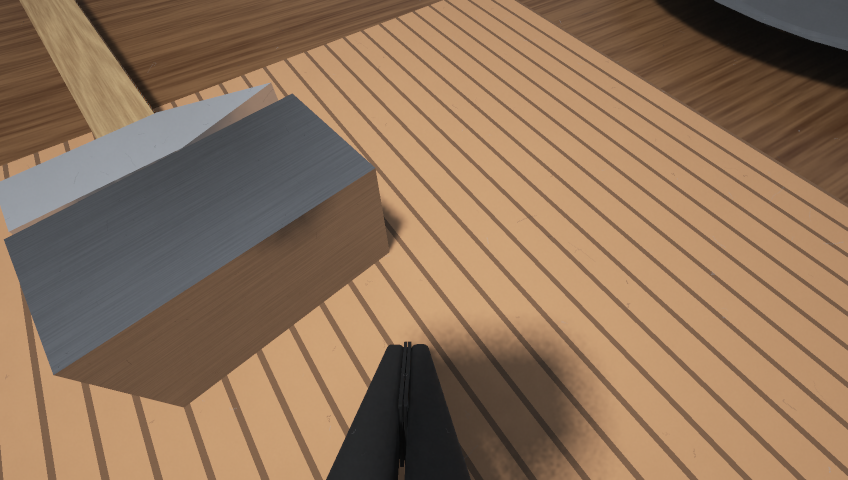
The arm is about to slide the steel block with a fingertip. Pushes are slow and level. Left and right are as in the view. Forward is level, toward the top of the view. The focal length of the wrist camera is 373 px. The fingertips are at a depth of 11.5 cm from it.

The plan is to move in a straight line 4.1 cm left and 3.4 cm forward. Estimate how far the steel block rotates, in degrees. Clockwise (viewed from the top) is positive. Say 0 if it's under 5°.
-17

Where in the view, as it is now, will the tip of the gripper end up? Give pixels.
[296, 268]
